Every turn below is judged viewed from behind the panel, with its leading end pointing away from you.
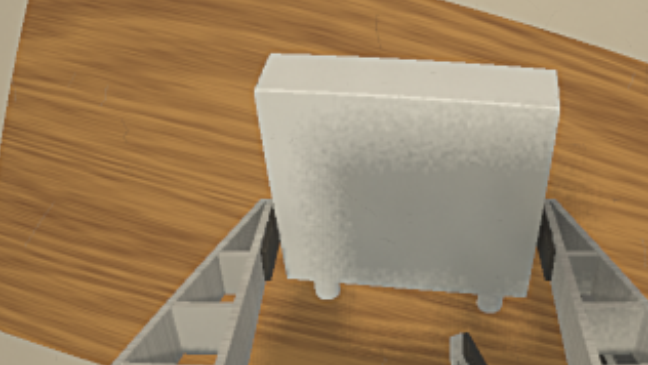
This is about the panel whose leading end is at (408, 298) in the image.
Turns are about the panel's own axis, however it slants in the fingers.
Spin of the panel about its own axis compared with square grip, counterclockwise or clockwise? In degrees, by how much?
clockwise, 6°
